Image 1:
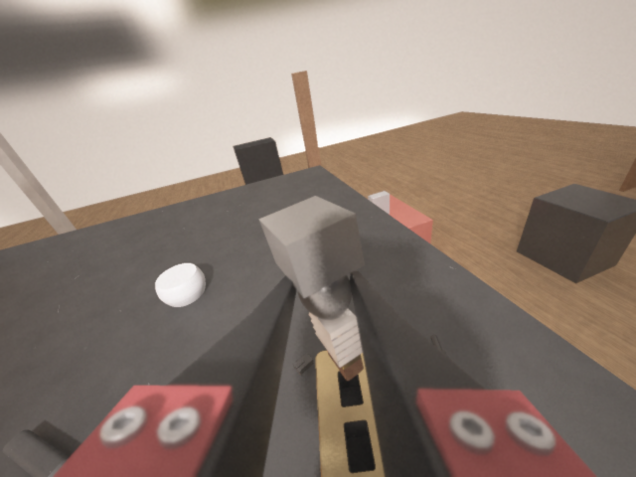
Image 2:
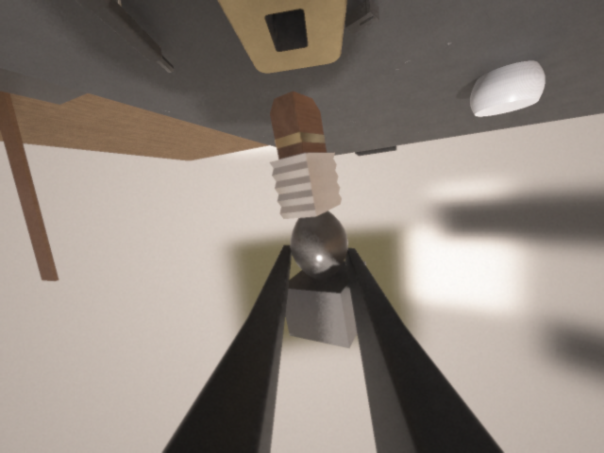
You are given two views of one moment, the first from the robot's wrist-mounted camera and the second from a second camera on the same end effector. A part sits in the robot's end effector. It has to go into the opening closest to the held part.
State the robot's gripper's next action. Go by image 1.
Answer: Tilt the part's rear end 4° right and 4° closer to the camera, pivoting on its tip. Twist it 26° clockwise, as seen from its rear end. Then push it straight in.
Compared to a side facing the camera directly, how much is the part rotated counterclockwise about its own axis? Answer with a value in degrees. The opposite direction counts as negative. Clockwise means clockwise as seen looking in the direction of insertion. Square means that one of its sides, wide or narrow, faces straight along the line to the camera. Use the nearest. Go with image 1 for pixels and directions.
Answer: 19
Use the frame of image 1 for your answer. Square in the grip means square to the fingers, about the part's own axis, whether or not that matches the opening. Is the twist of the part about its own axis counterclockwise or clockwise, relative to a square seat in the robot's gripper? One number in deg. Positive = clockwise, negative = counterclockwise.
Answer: -29
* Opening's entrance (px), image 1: (349, 386)
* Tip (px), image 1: (346, 366)
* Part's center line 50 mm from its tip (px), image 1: (331, 313)
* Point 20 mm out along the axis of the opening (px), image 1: (347, 371)
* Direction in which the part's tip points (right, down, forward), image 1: [0.23, 0.84, 0.49]
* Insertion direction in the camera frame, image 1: [0.16, 0.82, 0.55]
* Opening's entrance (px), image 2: (288, 33)
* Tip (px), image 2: (293, 98)
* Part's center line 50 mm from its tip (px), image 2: (312, 206)
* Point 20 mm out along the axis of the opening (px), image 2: (293, 82)
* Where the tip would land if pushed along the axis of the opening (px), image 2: (287, 33)
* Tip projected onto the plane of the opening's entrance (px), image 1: (350, 387)
